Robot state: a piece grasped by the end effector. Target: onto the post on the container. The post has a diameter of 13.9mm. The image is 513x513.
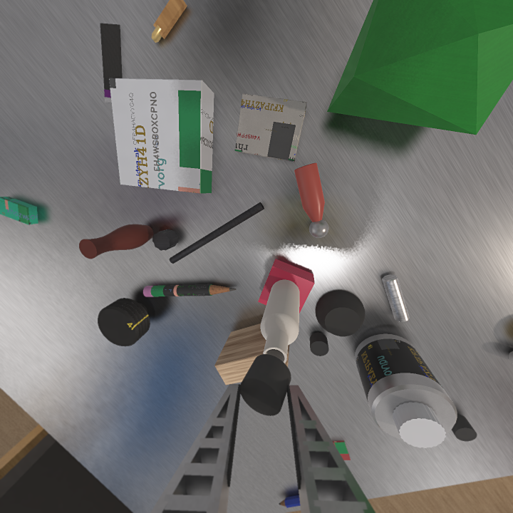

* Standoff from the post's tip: 21.9 mm
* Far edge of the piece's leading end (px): x=269, y=384
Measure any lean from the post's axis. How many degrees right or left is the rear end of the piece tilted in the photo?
12° left.
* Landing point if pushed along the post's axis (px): x=277, y=339
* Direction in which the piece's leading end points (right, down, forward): [0.41, -0.30, 0.86]
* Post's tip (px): x=274, y=357
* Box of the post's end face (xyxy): [262, 347, 286, 367]
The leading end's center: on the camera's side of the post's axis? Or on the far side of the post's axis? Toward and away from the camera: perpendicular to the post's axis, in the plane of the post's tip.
Camera's side
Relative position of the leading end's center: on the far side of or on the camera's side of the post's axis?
Camera's side
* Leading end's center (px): x=271, y=370
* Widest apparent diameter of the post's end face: 24 px
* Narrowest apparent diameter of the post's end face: 19 px
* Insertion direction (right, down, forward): [0.20, -0.30, 0.93]
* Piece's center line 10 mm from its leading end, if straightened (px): x=268, y=389
